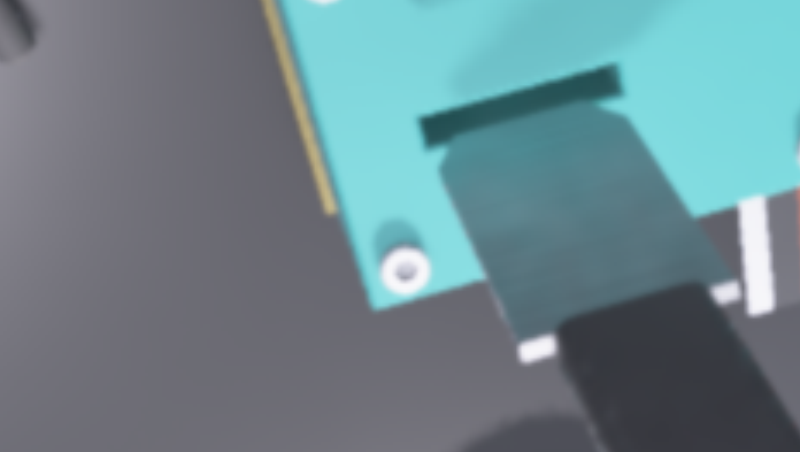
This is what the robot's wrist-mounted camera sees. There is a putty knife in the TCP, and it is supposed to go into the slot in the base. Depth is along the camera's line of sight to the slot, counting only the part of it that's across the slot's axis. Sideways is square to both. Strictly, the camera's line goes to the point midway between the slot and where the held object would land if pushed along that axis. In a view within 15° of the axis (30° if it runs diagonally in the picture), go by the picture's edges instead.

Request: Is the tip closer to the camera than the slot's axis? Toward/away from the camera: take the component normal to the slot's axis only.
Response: Yes
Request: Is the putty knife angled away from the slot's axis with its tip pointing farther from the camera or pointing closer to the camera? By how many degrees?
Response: Closer, 1°
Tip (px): [519, 121]
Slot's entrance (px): [522, 105]
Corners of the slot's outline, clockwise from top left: [418, 117], [618, 62], [624, 94], [426, 149]
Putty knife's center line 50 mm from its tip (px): [627, 315]
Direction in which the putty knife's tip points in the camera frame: [-0.30, -0.59, 0.75]
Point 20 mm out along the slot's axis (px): [560, 169]
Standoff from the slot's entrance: 7.3 mm
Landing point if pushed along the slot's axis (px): [506, 99]
